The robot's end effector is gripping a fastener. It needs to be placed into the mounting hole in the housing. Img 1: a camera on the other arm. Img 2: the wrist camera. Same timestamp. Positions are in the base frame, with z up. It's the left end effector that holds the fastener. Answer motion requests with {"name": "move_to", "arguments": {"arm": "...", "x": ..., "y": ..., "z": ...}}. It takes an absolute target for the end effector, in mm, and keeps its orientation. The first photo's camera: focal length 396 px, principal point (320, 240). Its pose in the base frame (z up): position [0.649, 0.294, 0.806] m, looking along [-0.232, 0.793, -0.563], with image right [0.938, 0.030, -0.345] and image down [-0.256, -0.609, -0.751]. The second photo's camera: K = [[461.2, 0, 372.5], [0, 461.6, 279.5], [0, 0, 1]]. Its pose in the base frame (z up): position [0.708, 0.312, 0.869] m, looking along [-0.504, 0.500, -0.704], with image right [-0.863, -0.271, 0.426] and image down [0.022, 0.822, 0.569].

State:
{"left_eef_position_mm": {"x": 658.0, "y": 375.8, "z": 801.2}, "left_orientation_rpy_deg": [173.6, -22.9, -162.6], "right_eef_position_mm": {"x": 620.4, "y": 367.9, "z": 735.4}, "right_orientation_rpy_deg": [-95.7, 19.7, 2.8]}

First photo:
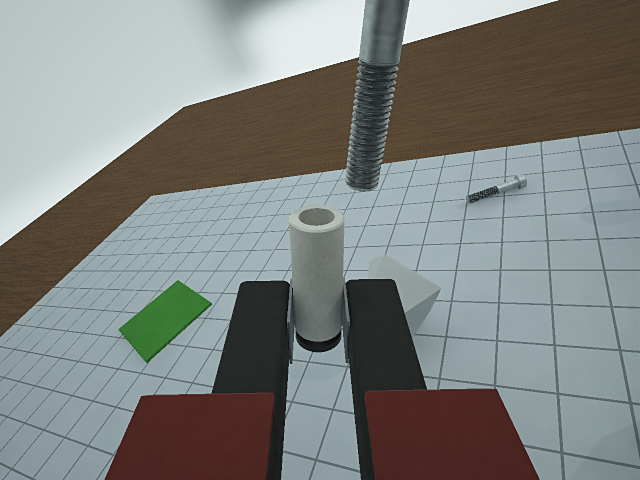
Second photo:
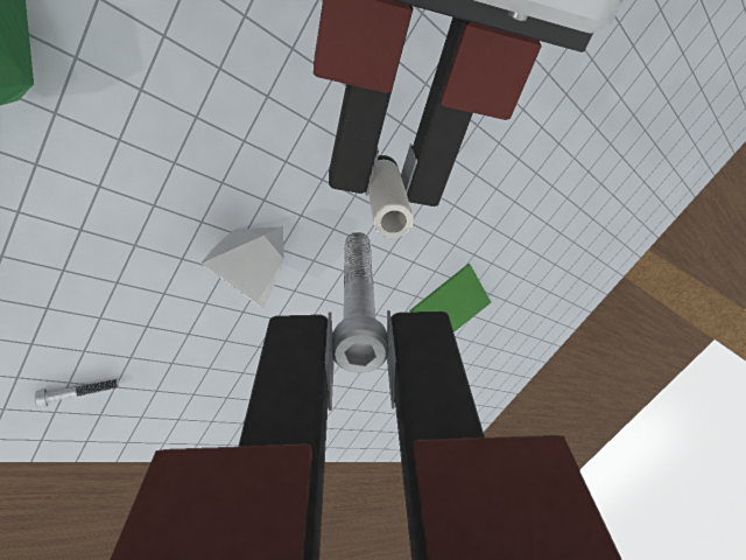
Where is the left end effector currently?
{"x": 658.0, "y": 375.8, "z": 801.2}
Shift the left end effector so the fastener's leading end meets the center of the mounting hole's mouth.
{"name": "move_to", "arguments": {"arm": "left", "x": 647.0, "y": 368.3, "z": 800.6}}
